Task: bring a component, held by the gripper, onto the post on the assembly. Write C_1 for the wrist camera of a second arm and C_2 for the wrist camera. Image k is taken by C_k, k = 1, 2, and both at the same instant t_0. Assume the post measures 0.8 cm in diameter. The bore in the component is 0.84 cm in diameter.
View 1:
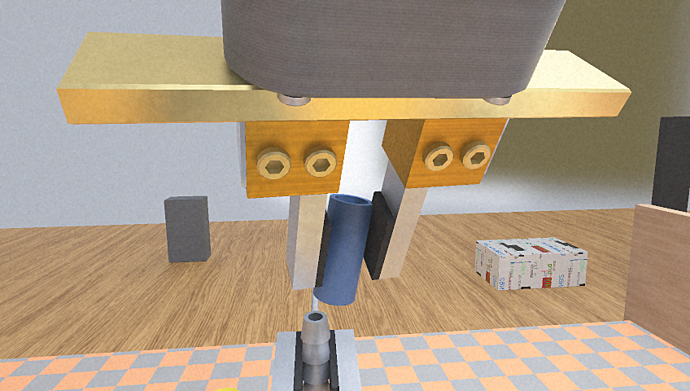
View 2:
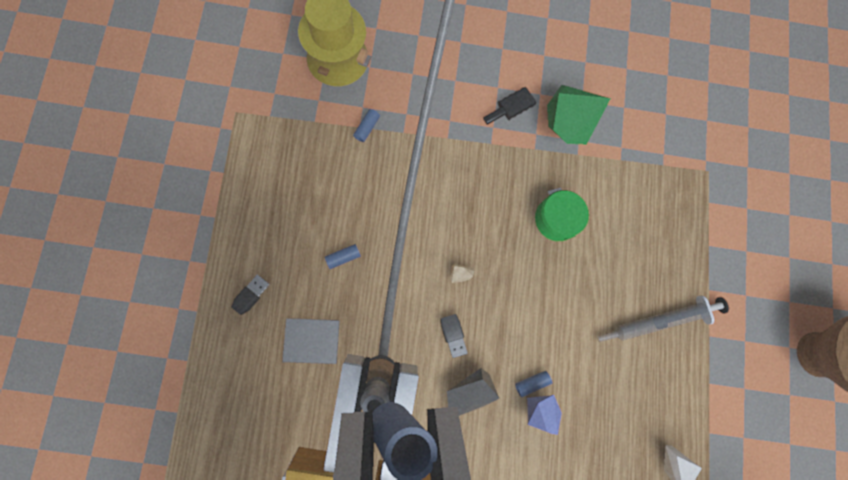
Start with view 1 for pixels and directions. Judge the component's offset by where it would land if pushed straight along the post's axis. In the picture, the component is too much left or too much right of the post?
Too much right

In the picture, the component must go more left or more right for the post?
More left

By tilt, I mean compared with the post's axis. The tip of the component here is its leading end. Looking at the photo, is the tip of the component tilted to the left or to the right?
To the left.

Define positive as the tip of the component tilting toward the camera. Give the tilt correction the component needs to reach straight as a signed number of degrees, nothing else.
-2.3

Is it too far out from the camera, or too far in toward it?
Too far in toward the camera, 2 mm.

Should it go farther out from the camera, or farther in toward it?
Farther out from the camera, 2 mm.
